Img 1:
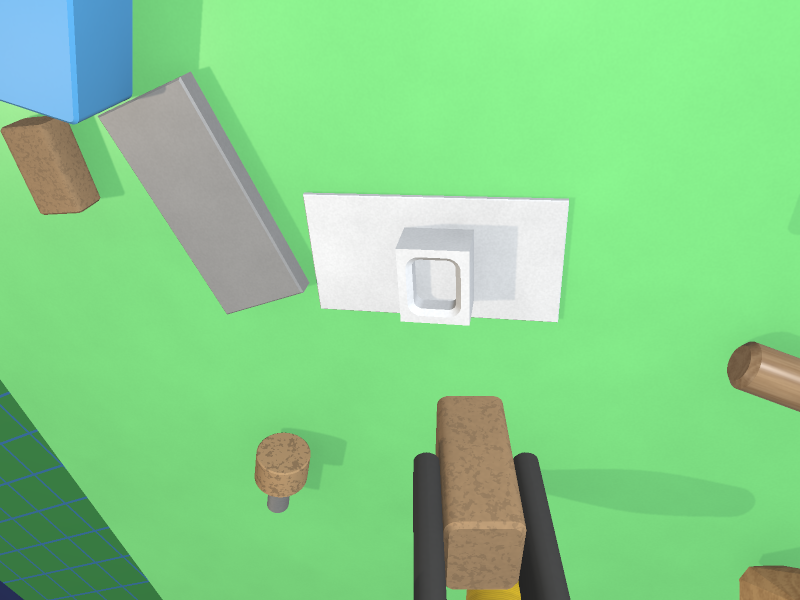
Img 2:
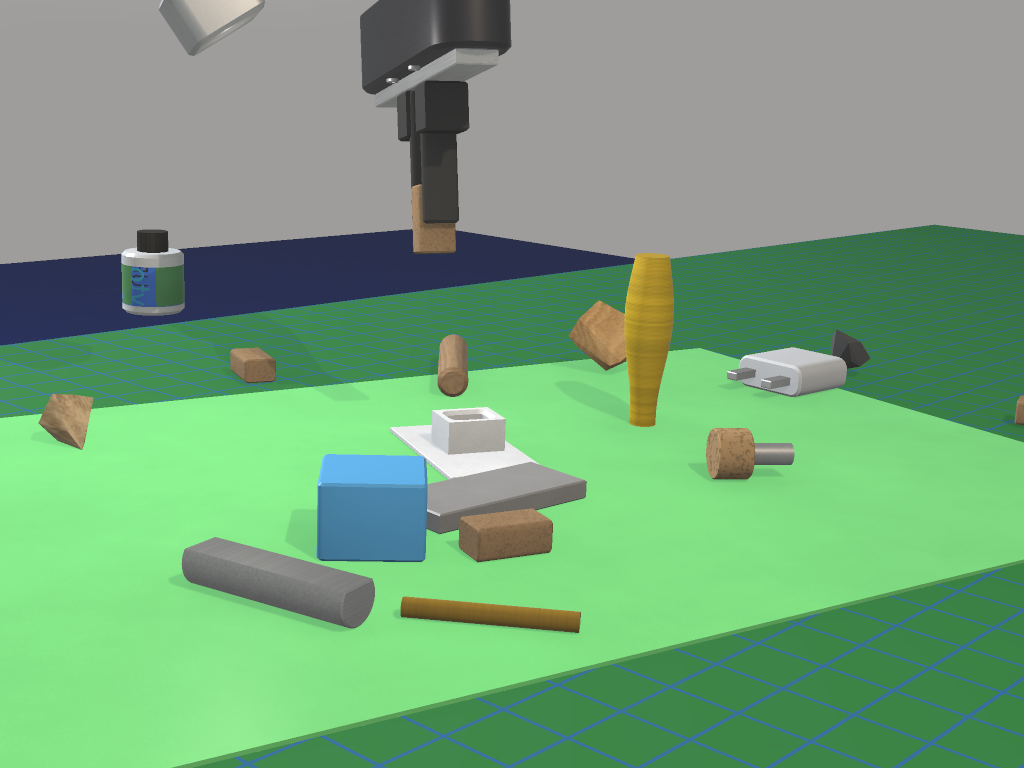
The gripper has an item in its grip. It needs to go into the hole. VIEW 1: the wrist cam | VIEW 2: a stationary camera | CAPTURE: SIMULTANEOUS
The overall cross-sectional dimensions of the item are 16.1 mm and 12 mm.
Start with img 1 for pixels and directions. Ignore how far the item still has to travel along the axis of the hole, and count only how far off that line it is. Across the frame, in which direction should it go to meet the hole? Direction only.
left

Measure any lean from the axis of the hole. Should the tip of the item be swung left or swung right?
It should be swung right.

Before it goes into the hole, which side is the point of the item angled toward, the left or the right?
It's angled toward the left.

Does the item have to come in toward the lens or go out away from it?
out

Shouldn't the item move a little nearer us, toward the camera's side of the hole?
No

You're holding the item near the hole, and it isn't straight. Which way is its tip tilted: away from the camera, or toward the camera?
away

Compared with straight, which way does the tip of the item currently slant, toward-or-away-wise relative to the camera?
Away from the camera

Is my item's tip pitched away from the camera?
Yes.

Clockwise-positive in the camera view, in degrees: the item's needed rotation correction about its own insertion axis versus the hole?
-3°

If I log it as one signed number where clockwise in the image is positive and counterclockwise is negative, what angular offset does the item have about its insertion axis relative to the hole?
3°
